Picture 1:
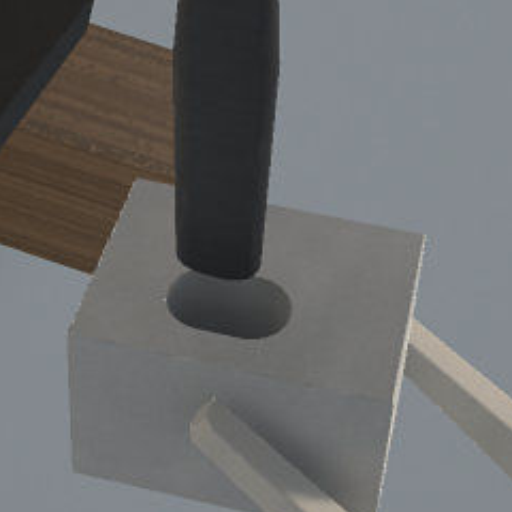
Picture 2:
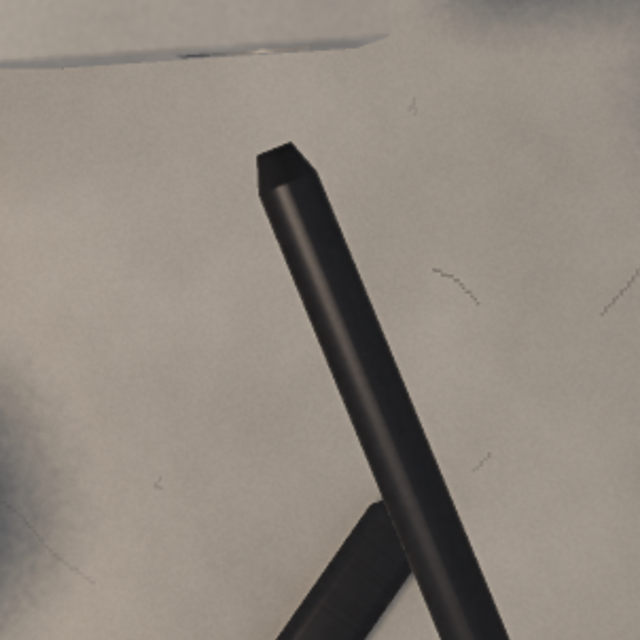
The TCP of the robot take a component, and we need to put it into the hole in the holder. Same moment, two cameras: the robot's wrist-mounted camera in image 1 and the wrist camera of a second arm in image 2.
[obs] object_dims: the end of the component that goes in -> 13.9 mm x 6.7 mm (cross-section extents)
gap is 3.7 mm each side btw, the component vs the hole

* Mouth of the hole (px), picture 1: x=228, y=302
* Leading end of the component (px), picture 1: x=218, y=266
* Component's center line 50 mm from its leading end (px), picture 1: x=224, y=103
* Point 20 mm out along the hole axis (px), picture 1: x=233, y=215
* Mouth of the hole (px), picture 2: x=243, y=52
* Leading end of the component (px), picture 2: x=274, y=148
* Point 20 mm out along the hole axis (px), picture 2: x=255, y=236
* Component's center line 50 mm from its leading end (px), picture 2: x=450, y=578
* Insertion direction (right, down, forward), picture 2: [-0.07, -1.00, -0.04]
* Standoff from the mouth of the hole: 10.7 mm
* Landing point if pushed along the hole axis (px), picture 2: x=267, y=51
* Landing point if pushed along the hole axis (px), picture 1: x=215, y=311

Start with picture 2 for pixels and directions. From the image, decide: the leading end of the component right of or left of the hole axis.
Right

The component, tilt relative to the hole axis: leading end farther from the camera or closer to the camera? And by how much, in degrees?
Farther, 4°

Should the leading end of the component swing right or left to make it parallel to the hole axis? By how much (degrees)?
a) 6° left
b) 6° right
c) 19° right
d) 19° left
c

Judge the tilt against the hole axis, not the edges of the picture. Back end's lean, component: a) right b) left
a

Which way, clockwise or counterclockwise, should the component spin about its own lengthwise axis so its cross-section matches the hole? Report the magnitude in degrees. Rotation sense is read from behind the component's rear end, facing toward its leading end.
0°

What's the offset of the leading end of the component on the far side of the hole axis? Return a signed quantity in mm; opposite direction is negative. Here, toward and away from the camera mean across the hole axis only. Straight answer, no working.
+1.5

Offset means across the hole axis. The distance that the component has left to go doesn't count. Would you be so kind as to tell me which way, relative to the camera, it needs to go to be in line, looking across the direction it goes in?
Toward the camera
